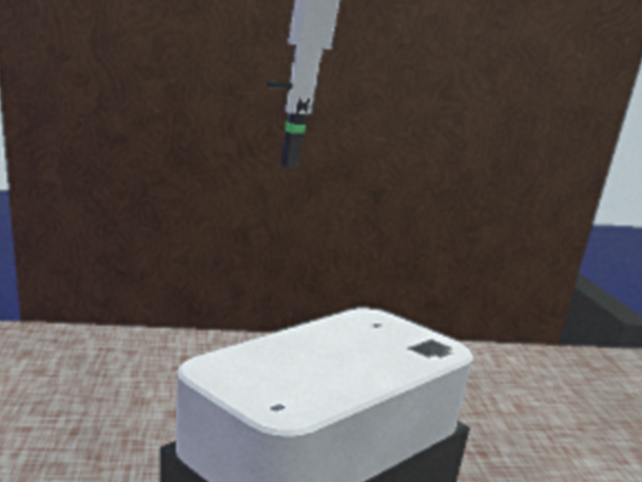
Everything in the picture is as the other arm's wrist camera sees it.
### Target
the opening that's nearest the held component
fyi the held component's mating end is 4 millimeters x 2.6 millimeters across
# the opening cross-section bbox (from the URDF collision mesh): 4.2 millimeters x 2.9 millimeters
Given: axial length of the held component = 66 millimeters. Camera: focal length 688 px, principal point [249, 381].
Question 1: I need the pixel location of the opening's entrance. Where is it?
[277, 407]

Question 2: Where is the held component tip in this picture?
[288, 165]

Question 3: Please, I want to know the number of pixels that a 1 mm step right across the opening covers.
3.8

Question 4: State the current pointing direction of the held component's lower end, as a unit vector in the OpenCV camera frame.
[-0.15, 0.85, 0.51]

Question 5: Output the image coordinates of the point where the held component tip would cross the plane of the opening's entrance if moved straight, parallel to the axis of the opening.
[266, 416]

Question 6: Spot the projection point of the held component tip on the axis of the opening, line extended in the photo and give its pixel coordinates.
[301, 162]

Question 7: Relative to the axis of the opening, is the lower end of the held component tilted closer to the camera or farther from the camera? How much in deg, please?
Farther, 3 deg

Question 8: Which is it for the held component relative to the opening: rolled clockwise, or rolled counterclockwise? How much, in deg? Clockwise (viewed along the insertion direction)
Hard to tell from this view: probably between 29 deg clockwise and 26 deg counterclockwise. A closer look or another angle would help.

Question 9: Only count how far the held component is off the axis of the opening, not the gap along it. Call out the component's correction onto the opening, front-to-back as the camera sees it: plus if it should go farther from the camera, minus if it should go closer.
+5.1 mm

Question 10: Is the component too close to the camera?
Yes.

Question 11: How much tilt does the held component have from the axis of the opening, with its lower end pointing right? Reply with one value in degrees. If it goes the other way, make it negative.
-5

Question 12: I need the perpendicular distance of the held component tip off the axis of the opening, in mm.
5.8 mm

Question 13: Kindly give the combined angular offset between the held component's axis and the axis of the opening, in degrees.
6 deg
